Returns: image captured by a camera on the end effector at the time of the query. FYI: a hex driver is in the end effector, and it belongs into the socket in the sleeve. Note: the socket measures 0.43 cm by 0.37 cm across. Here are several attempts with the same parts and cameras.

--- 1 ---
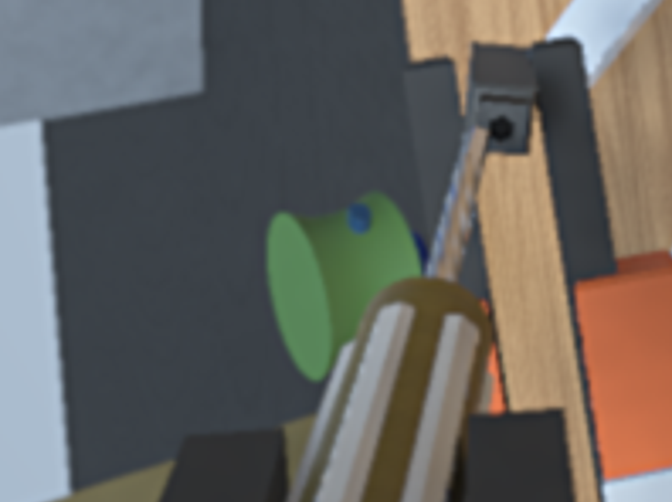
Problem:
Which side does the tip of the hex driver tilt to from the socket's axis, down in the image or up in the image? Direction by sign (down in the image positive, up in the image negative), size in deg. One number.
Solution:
-7

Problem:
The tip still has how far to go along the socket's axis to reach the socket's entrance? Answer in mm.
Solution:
Unclear from nearly end-on: about 2 to 24 mm. A side view would help.

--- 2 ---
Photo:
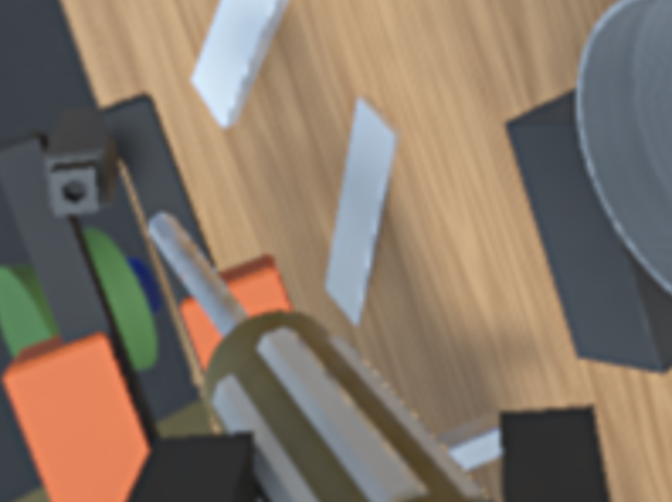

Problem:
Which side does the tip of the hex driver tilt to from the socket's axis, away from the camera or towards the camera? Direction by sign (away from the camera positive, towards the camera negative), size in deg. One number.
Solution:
4
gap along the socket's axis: 55.4 mm

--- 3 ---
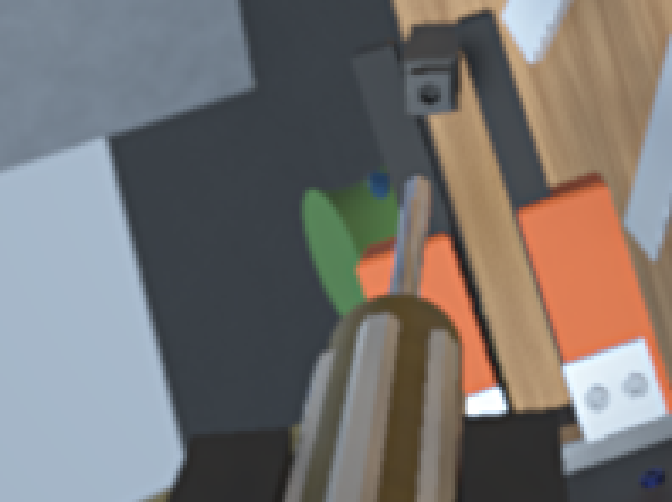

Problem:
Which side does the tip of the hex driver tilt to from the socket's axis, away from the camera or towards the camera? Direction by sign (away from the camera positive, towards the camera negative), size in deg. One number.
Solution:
0
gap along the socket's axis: 53.3 mm

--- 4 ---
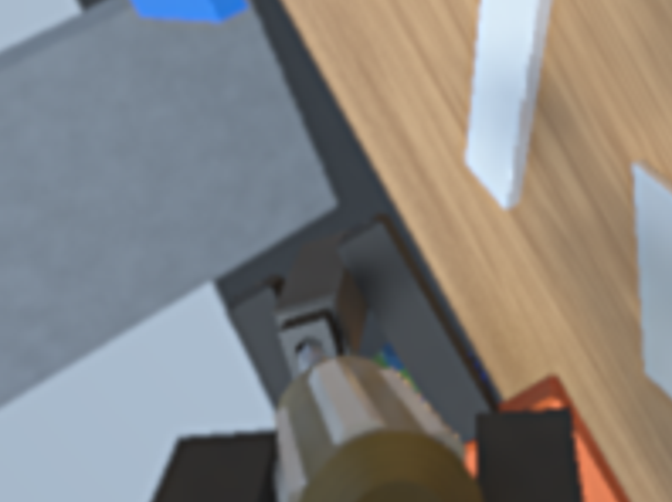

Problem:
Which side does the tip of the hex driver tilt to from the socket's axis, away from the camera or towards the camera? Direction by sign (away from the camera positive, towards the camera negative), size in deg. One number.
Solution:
18
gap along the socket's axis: 8.8 mm

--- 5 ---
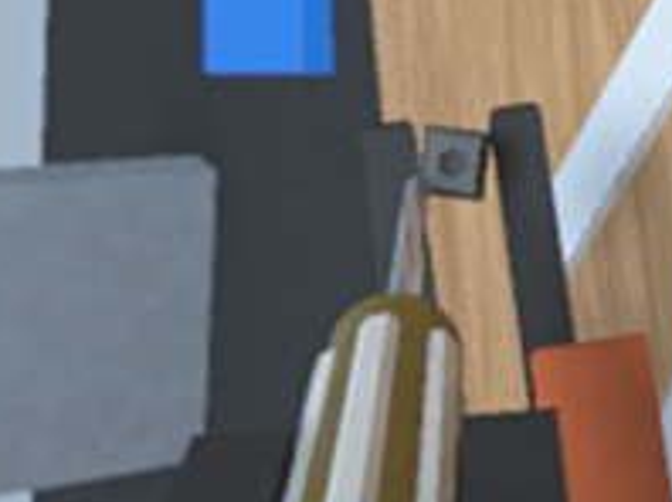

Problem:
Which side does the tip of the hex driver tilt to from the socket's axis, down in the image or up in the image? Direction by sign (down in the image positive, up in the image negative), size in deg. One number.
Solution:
-17

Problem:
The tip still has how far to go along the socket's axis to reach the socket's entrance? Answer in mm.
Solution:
Unclear from nearly end-on: about 0 to 21 mm. A side view would help.

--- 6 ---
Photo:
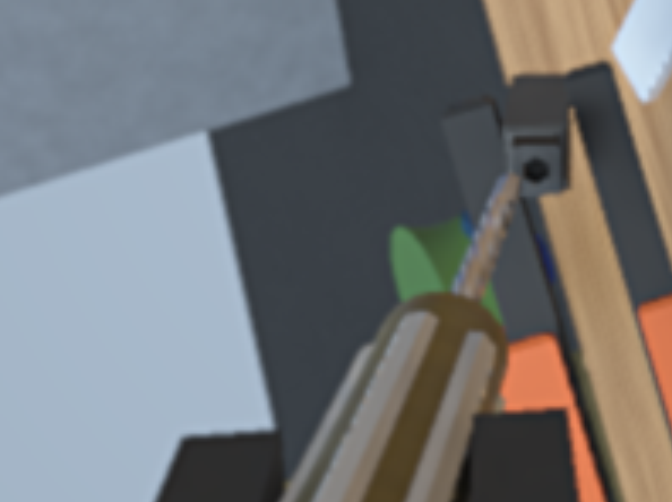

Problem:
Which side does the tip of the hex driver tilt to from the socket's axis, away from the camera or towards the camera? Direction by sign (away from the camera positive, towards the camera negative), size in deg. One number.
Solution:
-1
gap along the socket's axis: 5.9 mm
